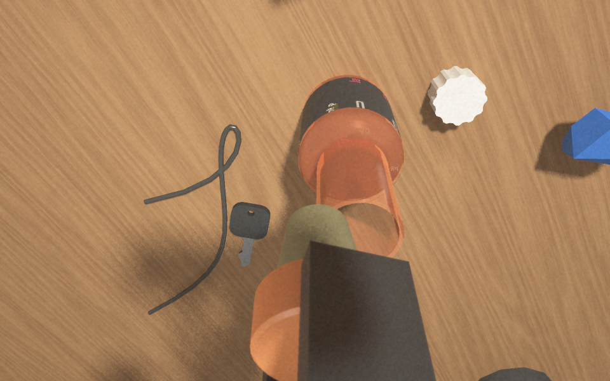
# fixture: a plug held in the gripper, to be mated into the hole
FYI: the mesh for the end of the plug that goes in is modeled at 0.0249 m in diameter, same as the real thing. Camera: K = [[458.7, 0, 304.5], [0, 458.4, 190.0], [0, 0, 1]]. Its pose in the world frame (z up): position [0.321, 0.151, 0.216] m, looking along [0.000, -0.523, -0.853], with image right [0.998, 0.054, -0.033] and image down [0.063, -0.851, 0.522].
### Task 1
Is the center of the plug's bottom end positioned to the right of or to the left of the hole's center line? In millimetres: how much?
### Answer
left, 13.2 mm

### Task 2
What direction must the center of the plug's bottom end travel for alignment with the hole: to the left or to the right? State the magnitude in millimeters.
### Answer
right, 13.2 mm

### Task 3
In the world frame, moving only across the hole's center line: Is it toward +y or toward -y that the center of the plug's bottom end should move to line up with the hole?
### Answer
-y

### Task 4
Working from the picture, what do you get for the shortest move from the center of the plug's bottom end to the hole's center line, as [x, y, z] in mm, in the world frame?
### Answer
[13.9, -3.8, 0.0]

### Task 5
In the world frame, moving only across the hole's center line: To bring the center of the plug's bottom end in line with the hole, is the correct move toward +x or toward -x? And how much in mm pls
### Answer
+x, 13.9 mm

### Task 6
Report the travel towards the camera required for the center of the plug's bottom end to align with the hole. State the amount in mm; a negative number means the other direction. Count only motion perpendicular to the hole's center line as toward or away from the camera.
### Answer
-5.5

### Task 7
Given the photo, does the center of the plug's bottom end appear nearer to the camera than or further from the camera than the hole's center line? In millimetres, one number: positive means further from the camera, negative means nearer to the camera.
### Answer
-5.5

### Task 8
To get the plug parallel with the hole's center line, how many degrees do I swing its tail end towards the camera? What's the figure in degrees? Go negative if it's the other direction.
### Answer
7

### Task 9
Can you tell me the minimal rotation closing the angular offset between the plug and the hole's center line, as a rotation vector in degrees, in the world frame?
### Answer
[-7, -3, 0]

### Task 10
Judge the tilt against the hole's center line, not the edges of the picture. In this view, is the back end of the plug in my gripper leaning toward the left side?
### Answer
No

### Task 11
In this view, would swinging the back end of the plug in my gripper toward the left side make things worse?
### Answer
No
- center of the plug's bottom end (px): (317, 227)
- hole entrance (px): (359, 235)
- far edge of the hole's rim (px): (360, 266)
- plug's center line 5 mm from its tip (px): (317, 239)
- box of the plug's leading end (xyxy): [286, 204, 348, 249]
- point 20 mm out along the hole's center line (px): (364, 278)
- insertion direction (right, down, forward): [0.03, -0.52, 0.85]
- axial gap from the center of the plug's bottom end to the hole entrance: 2.3 mm
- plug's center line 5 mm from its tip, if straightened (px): (317, 237)
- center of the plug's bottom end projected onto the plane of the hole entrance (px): (317, 223)
